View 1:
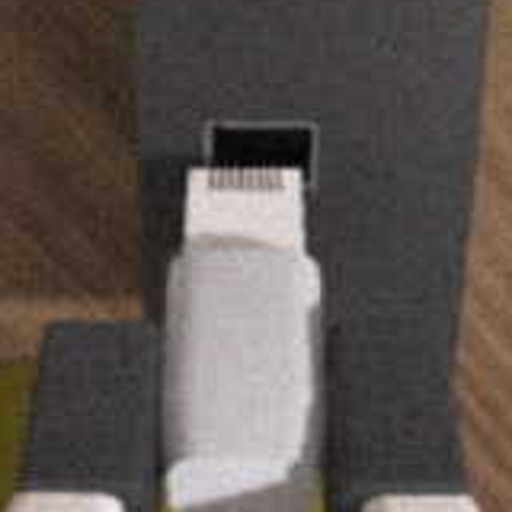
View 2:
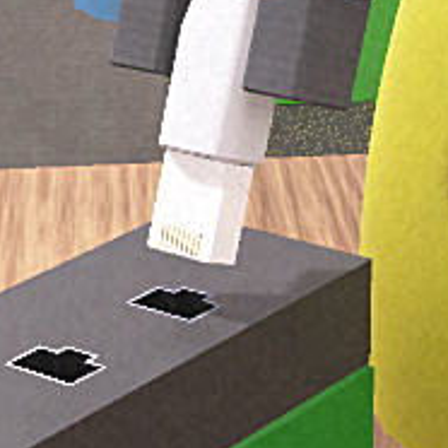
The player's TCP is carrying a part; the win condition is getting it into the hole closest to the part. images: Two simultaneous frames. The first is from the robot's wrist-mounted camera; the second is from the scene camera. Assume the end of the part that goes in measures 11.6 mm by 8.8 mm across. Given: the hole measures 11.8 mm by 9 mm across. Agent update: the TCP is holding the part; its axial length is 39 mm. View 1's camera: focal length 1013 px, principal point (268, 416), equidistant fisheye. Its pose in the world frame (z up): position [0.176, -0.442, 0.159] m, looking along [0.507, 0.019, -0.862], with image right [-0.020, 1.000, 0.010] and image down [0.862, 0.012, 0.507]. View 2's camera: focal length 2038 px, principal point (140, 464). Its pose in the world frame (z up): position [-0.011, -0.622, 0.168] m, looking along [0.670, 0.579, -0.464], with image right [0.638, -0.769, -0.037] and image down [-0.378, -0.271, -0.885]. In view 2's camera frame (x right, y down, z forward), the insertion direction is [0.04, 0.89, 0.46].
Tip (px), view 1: (244, 191)
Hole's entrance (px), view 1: (261, 154)
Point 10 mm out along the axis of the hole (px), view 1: (261, 180)
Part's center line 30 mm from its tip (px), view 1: (243, 408)
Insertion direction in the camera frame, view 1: [-0.01, -0.51, 0.86]
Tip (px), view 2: (190, 256)
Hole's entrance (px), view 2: (174, 304)
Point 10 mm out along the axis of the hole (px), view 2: (172, 242)
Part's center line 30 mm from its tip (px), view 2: (230, 55)
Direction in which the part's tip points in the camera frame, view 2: [-0.19, 0.96, 0.18]
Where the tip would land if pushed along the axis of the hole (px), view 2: (191, 302)
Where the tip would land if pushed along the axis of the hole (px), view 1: (245, 172)

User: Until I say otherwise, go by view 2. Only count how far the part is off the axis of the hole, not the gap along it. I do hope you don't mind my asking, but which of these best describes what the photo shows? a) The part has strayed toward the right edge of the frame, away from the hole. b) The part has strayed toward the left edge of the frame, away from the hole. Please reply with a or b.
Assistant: a

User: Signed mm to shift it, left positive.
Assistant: 2.7 mm

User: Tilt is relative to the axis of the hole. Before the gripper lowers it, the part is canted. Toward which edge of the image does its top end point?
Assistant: Right

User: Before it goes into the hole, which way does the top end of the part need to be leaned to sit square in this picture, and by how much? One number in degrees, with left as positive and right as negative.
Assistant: 13°

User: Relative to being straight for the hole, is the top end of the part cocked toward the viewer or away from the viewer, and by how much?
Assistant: Away from the viewer, 17°

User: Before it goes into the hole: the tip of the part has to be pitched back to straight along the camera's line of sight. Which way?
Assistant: Away from the lens

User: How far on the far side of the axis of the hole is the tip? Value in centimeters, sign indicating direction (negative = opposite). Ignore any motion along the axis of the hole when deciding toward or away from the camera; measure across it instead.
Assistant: 0.06

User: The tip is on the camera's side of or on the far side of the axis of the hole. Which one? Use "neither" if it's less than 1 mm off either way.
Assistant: neither

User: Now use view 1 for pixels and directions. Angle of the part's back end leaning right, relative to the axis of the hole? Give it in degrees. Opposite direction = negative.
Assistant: 0

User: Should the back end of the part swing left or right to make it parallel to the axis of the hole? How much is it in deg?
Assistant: 0 degrees
